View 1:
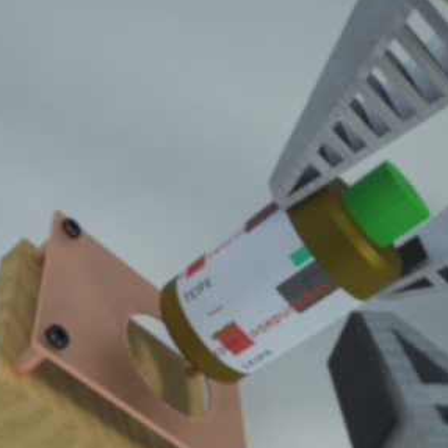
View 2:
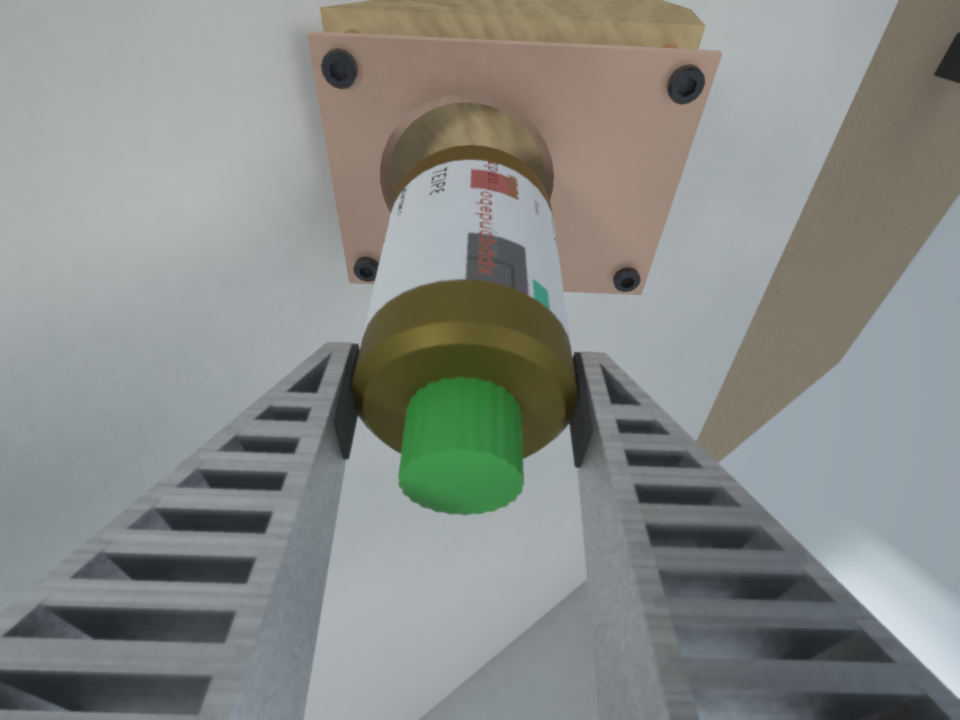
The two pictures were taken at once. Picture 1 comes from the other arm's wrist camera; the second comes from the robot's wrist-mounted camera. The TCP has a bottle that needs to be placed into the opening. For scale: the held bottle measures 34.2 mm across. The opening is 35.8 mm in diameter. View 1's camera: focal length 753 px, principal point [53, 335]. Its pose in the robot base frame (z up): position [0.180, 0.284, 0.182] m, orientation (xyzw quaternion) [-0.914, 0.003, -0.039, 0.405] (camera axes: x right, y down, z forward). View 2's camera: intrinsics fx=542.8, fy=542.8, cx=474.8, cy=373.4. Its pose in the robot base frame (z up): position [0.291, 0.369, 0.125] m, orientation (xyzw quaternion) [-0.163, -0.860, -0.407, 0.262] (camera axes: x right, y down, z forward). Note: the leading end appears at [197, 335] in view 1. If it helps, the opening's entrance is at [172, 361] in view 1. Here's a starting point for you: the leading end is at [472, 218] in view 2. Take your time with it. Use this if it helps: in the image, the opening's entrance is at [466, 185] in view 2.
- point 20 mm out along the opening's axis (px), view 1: [225, 325]
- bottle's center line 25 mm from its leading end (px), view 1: [267, 286]
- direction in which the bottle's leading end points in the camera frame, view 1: [-0.65, 0.53, 0.55]
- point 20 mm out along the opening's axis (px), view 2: [464, 234]
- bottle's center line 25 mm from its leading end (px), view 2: [469, 291]
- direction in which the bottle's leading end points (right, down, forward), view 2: [0.02, -0.74, 0.67]
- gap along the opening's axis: 11.1 mm
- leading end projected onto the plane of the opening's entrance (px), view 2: [473, 191]
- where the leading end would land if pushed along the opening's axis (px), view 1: [168, 355]
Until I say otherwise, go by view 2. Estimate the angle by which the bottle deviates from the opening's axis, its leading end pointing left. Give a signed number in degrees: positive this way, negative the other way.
-0.1
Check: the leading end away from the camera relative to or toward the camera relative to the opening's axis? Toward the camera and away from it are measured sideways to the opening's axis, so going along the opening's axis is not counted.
away
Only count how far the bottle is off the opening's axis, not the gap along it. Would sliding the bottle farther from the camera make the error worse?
Yes
